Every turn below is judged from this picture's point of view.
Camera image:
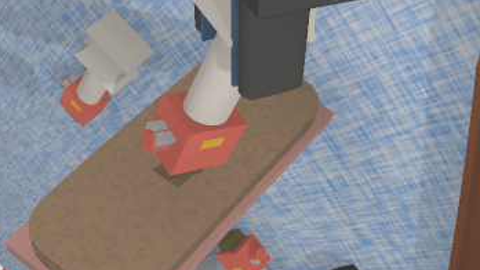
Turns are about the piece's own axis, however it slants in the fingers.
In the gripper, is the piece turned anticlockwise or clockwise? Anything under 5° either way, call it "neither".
anticlockwise

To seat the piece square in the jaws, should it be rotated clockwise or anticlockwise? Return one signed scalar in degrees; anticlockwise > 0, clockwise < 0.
-12
